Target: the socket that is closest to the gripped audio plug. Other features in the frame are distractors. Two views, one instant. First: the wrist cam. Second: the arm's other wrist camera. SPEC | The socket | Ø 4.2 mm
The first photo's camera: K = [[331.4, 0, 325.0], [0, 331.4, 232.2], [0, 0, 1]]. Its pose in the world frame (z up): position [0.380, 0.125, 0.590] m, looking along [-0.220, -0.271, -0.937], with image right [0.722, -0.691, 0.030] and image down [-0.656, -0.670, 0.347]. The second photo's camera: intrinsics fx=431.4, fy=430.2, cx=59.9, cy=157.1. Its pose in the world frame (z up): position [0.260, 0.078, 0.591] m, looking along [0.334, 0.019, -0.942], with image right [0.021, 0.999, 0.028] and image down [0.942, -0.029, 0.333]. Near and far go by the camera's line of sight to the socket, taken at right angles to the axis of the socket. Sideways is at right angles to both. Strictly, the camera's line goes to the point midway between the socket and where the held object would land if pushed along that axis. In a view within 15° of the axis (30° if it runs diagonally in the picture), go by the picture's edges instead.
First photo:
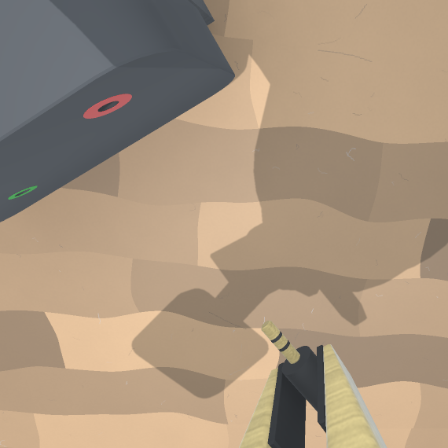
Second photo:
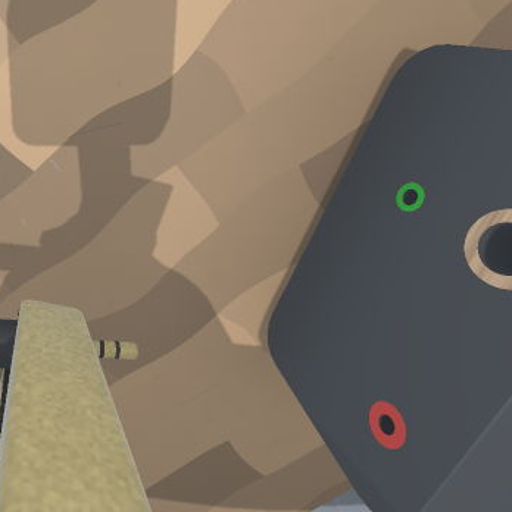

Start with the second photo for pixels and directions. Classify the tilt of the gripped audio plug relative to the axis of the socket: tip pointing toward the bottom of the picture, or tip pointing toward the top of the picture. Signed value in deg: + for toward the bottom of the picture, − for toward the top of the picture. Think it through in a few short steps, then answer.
Tip at (136, 351)
20 mm back along its center line: (48, 345)
If it were straight, that would be at (49, 334)
The difference has a component of 11.2 px toward the bottom of the picture
At about 4.95 px/mm, that's 11.2 / 4.95 = 2.3 mm
Its tail end leans asin(2.3 / 20) = 7° that way, so its tip points toward the top of the picture
=> -7

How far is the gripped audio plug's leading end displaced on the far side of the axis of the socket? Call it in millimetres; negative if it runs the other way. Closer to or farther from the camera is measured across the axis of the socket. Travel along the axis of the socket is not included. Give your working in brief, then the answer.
The second photo: tip at (136, 351), socket at (386, 424)
The first photo: tip at (265, 324), socket at (108, 106)
Let g be the gap along the axis, d the offset away from the second photo's camera, and s the offset downward in the second photo
s ≈ -5.6 mm
In the second photo it looks 44.4 mm out along the axis: 0.71 g + 0.7 d + 0.02 s = 44.4
In the first photo it looks 0.2 mm across the axis (right is positive): 0.93 d + 0.36 s = 0.2
Solving: g = 60.3 mm, d = 2.4 mm
=> 2.4

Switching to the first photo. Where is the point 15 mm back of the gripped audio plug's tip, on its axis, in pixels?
(298, 362)

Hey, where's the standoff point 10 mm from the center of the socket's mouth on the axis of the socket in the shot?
(141, 152)

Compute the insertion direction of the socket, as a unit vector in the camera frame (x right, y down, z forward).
[-0.47, -0.82, -0.32]

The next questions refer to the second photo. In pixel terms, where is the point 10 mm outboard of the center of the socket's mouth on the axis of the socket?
(347, 417)

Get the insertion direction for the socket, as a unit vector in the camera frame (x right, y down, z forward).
[0.97, 0.23, 0.11]

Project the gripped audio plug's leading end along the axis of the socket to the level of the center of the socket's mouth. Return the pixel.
(374, 396)

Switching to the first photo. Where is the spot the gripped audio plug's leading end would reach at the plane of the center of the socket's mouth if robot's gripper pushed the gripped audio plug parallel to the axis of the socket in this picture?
(113, 112)
